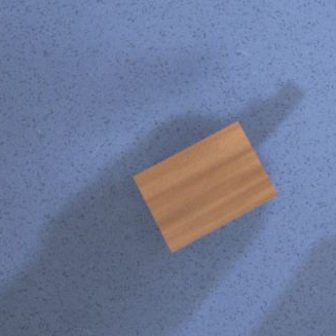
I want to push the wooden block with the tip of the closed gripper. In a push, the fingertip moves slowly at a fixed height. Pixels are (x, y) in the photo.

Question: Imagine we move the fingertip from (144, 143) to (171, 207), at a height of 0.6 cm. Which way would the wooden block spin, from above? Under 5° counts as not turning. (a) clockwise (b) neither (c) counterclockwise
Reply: c

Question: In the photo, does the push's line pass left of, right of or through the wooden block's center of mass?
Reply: Left of it

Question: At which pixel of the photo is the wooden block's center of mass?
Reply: (206, 184)

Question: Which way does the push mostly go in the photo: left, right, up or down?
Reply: down
